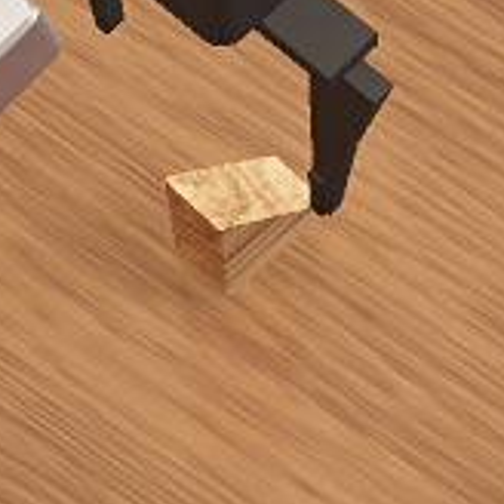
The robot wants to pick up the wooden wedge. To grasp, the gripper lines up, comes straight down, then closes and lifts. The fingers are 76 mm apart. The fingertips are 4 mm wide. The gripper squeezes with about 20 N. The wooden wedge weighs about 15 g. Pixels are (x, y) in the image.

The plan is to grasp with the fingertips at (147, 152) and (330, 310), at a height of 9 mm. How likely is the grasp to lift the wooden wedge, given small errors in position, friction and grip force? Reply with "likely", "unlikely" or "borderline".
likely
